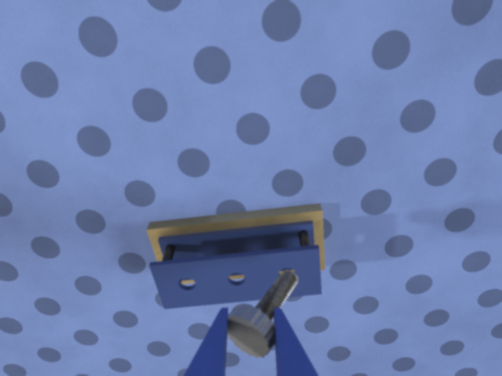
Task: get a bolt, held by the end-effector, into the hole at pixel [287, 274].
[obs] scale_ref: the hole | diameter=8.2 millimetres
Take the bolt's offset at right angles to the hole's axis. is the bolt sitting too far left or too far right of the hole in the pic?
too far right
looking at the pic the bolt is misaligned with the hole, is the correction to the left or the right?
to the left
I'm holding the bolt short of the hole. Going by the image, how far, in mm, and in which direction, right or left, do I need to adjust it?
1.3 mm, left
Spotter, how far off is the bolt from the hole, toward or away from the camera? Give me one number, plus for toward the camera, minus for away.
+13.8 mm
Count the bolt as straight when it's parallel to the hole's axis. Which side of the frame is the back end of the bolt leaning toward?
Left
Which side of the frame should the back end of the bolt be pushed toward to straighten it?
Right
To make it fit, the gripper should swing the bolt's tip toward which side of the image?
Left
